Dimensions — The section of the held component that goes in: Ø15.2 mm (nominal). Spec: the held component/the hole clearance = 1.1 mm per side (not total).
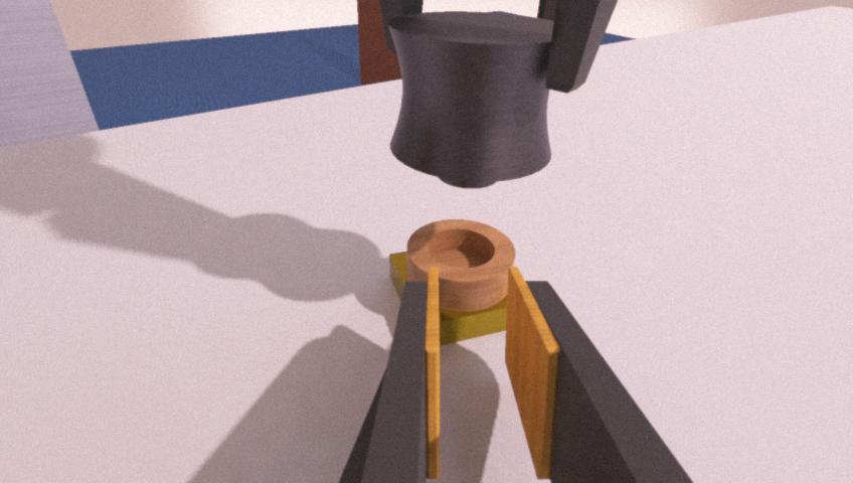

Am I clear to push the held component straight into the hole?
Yes. It's lined up and straight, so push it straight in.
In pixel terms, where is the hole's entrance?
(460, 247)
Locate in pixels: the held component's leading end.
(467, 174)
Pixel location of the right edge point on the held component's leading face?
(499, 176)
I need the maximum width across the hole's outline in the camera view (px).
68 px
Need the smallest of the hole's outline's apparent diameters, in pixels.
38 px
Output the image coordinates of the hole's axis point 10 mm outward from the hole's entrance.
(463, 213)
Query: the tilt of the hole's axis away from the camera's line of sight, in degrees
55.5 deg
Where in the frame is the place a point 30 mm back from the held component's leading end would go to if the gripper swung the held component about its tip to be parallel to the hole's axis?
(479, 34)
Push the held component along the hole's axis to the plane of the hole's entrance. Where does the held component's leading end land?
(461, 247)
